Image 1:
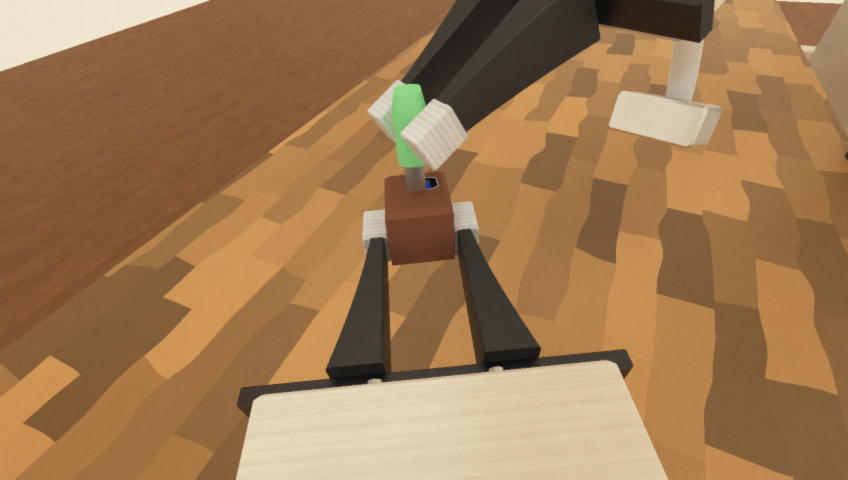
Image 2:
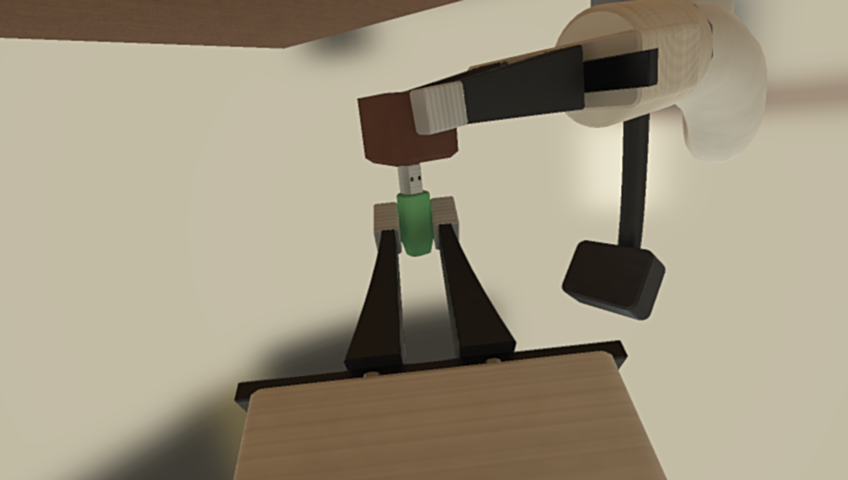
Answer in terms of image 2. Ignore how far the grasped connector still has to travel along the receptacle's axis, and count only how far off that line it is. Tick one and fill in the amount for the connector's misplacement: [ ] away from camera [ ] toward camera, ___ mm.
Away from camera, 6 mm
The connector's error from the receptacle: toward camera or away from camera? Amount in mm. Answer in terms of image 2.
Away from camera, 6 mm.
